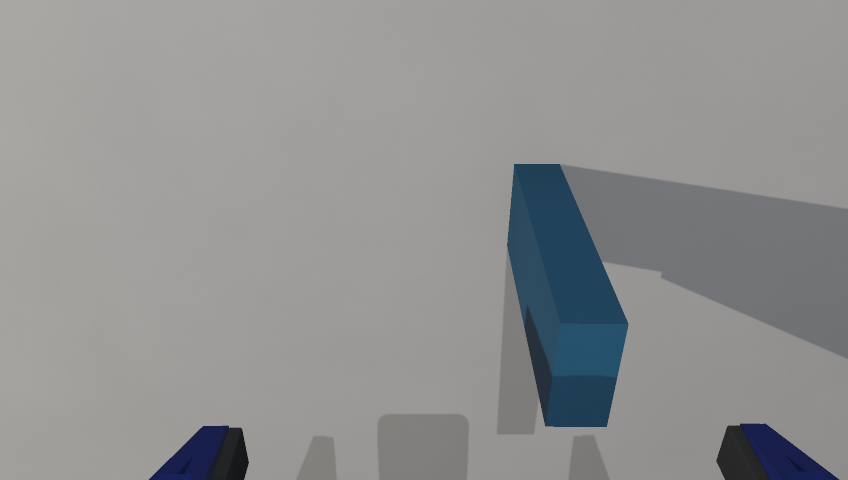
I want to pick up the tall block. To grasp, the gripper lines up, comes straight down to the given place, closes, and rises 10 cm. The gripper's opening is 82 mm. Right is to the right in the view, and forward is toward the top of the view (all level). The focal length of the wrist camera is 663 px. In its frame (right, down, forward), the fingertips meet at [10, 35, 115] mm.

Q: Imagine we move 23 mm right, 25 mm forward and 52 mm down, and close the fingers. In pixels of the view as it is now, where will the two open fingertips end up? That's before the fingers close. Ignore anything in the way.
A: [387, 180] and [757, 178]

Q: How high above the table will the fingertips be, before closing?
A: 39 mm

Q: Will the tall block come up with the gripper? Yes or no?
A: No
